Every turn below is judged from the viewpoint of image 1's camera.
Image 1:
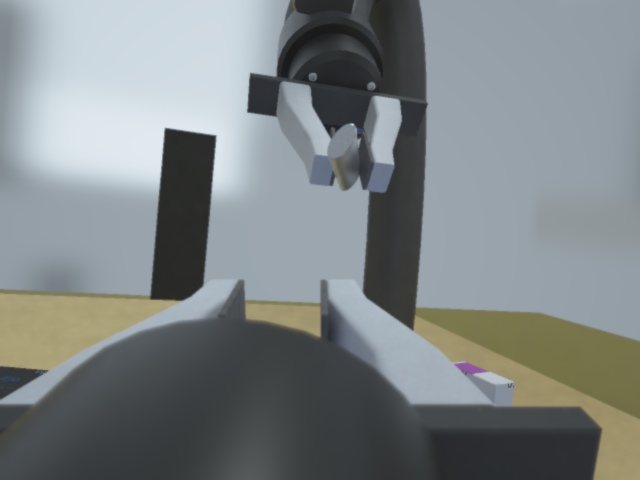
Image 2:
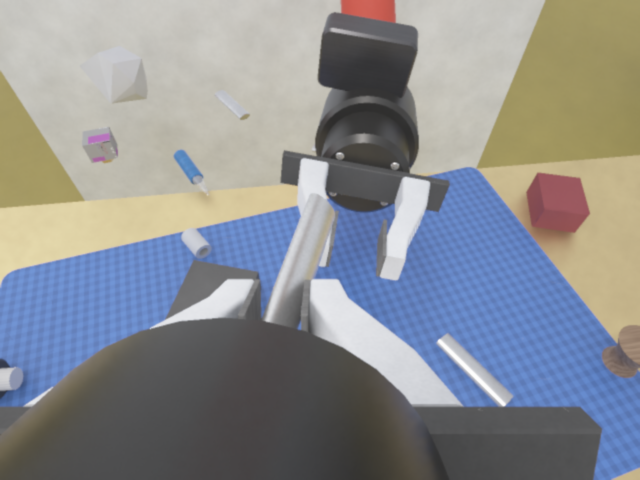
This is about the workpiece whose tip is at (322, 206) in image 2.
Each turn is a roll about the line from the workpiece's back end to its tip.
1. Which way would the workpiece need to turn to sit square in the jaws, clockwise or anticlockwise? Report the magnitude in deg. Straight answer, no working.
30.6° anticlockwise
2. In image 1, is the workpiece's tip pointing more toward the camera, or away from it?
Toward
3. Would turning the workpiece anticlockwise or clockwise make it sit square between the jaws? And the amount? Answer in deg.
30.6° anticlockwise
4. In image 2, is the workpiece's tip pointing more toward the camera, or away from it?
Away
